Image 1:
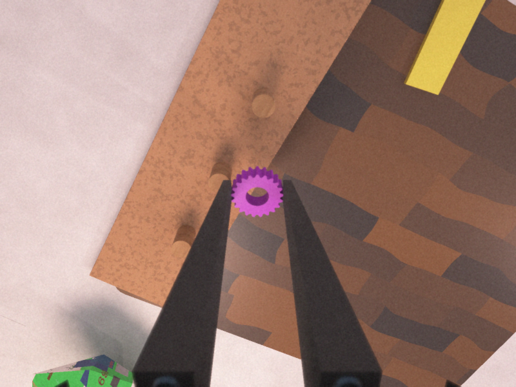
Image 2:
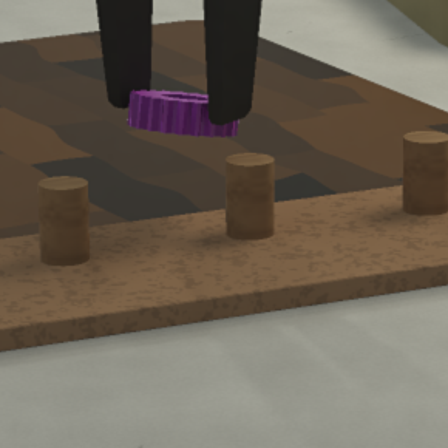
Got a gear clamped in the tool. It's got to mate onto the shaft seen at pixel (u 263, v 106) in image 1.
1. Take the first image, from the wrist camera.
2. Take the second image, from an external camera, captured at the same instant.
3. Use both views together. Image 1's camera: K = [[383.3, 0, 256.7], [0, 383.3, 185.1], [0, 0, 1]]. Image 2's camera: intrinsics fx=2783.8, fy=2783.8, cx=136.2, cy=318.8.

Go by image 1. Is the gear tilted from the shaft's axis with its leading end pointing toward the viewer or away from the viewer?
toward
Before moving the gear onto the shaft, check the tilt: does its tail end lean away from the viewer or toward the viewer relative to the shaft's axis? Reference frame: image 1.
away
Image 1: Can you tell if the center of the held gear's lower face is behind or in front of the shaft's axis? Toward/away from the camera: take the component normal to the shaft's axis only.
behind
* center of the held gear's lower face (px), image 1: (257, 187)
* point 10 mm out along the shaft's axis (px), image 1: (263, 111)
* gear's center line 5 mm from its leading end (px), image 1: (257, 193)
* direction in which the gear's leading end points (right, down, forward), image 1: [-0.01, -0.57, 0.82]
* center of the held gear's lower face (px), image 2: (182, 129)
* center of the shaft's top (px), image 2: (63, 183)
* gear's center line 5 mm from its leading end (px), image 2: (184, 108)
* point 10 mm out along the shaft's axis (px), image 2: (61, 140)
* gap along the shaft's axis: 4 mm
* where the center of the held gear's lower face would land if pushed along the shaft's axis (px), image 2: (182, 146)
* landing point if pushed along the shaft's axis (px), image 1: (257, 184)
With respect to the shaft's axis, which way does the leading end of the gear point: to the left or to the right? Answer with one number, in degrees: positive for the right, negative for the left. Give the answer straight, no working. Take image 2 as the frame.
-6
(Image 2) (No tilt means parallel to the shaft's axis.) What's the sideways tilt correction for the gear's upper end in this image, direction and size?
Left, 6°
